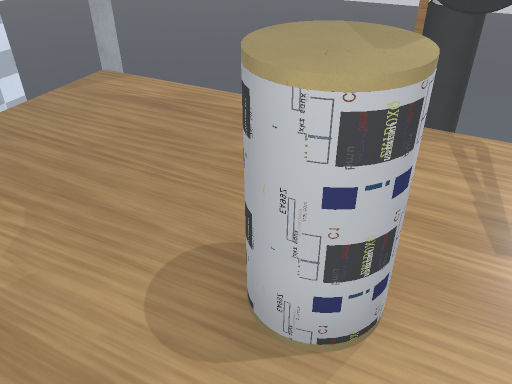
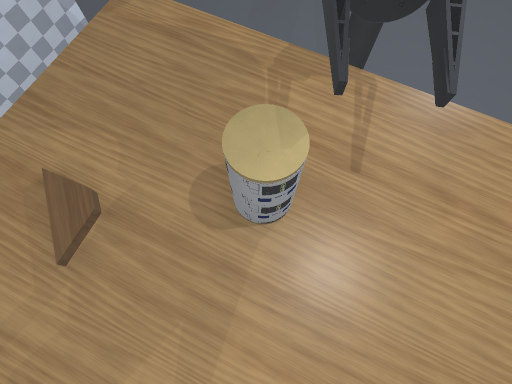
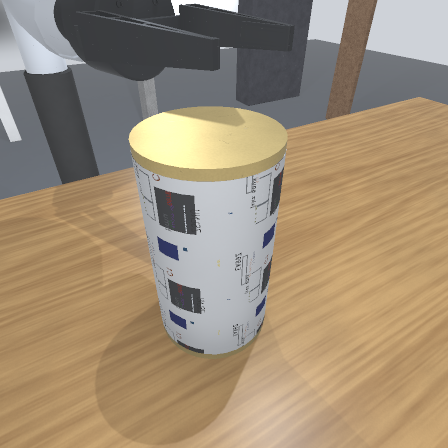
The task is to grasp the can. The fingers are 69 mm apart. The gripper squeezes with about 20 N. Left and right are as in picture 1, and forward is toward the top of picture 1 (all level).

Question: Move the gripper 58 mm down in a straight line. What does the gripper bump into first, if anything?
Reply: Nothing
